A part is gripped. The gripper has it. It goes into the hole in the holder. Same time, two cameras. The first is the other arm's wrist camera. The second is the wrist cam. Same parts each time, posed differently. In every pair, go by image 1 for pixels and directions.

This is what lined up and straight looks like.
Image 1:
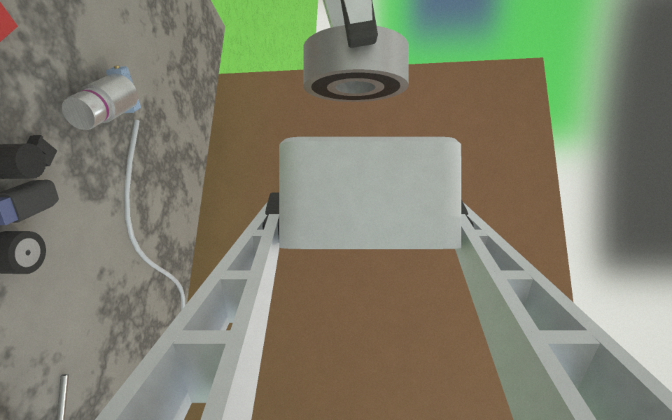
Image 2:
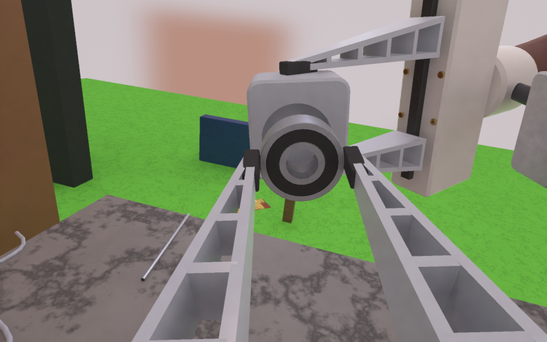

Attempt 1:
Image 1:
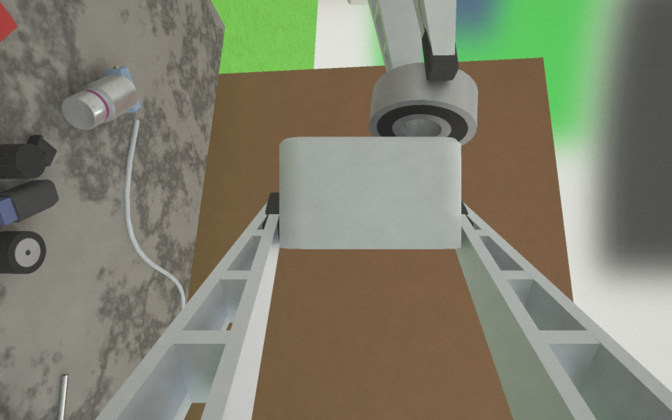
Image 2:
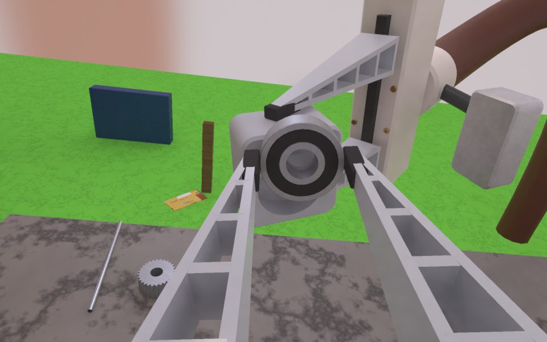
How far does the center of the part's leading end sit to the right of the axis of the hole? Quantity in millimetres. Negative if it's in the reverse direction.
23
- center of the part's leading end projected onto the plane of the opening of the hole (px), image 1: (421, 150)

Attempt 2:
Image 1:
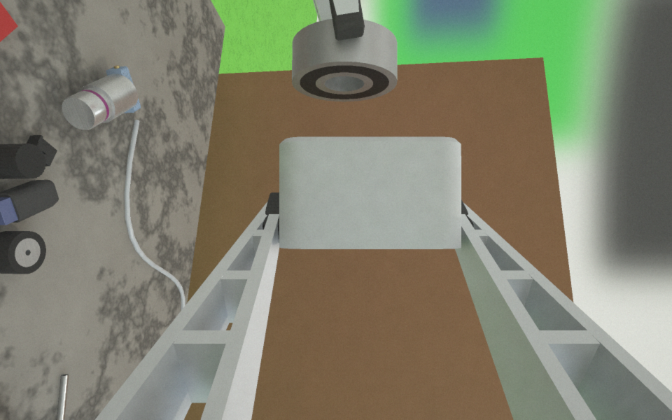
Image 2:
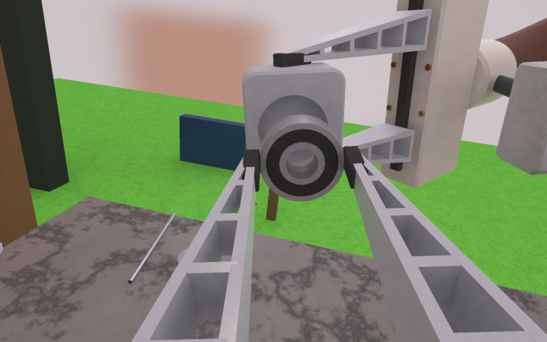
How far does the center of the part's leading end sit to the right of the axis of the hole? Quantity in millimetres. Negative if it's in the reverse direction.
-4
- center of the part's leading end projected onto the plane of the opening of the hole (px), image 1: (344, 150)

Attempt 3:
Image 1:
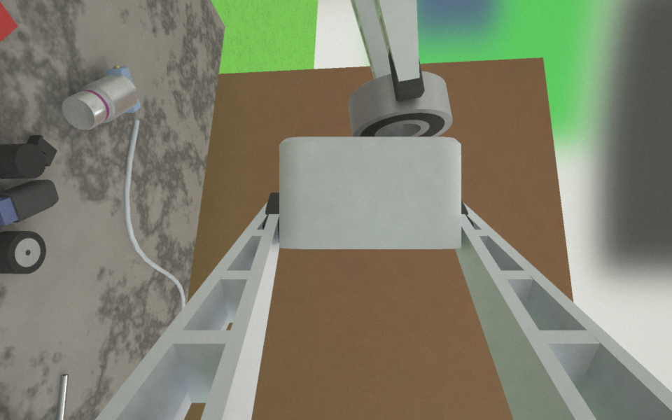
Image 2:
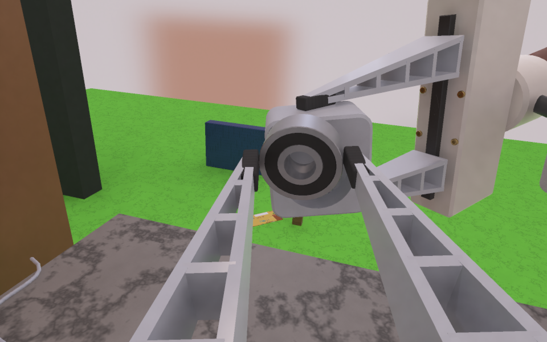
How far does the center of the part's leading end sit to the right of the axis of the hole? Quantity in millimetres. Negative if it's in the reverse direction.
17
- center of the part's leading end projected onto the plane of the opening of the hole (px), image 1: (401, 153)
